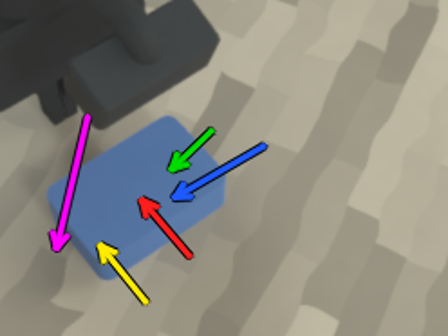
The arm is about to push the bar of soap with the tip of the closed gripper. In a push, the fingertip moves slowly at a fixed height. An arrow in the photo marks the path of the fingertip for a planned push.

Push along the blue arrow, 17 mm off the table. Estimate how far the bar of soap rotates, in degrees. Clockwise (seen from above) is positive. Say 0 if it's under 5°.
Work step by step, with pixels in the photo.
The push goes from (263, 146) to (174, 197).
In the photo, it goes mostly left.
The center of mass is at (138, 196). Projected to the push's height, it's at (137, 190).
The push's line passes below the center of mass.
Pushing left, below the center of mass, turns it clockwise.
Answer: 10
